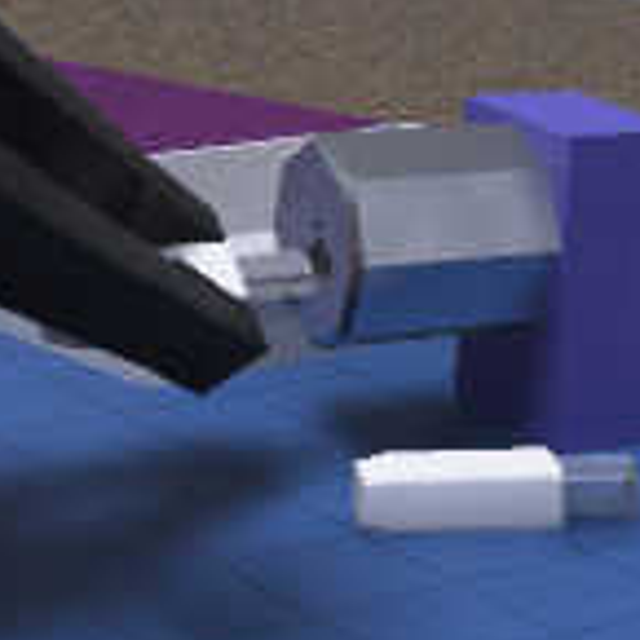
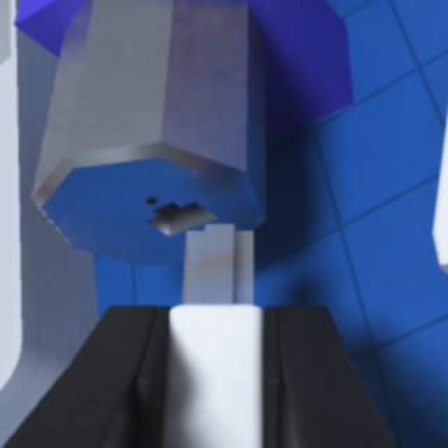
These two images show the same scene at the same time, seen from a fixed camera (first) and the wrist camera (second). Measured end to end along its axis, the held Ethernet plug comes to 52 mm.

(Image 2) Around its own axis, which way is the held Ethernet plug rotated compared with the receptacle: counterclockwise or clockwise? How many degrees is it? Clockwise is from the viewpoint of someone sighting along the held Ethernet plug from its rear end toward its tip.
Clockwise, 35 degrees

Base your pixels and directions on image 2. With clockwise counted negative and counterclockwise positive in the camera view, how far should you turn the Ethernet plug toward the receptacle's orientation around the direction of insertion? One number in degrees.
+35°

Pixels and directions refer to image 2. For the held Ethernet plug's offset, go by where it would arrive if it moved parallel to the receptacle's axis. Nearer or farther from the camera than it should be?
nearer

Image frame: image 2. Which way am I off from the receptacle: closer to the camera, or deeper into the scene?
Closer to the camera.

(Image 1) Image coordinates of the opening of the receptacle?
(319,266)

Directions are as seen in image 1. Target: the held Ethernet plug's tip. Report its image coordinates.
(305,282)

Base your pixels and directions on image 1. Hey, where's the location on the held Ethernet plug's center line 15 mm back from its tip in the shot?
(231,288)

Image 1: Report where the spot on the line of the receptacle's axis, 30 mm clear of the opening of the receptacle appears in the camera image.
(174,278)

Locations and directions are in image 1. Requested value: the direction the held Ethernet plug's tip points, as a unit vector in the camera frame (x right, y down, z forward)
[0.88, -0.09, 0.46]

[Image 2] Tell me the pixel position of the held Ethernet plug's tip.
(220,239)

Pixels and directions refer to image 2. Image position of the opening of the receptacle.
(181,219)

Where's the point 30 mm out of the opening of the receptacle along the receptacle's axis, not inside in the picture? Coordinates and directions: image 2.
(170,378)

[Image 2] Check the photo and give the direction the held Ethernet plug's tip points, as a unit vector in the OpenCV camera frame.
[0.00, -0.79, 0.62]

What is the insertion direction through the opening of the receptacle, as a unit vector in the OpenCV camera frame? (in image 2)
[0.00, -0.79, 0.62]

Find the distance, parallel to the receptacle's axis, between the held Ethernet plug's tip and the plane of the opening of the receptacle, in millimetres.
7 mm

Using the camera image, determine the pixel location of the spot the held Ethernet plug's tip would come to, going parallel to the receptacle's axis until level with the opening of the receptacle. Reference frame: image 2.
(221,205)

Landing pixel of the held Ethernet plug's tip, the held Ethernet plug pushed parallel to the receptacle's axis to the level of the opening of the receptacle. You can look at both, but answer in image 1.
(338,279)
